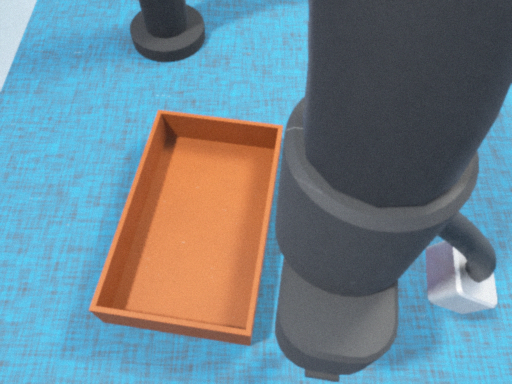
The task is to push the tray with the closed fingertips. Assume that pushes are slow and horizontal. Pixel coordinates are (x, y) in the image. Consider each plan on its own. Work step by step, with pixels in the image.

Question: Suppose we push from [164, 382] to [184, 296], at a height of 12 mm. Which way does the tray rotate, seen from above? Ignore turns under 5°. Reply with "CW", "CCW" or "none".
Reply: Center of mass: [200, 220]
Looking along the push, its line passes 2 mm right of the center of mass.
That leaves almost no lever to turn it.
Answer: none

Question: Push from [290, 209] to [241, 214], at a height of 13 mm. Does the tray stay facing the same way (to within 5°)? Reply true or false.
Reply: Center of mass: [200, 220]
The line of the push goes through the center of mass.
That leaves almost no lever to turn it.
Answer: true

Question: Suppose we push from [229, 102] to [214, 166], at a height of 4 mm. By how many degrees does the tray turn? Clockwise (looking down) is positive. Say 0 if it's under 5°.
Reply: Center of mass: [200, 220]
Looking along the push, its line passes 1 mm right of the center of mass.
That leaves almost no lever to turn it.
Answer: 0
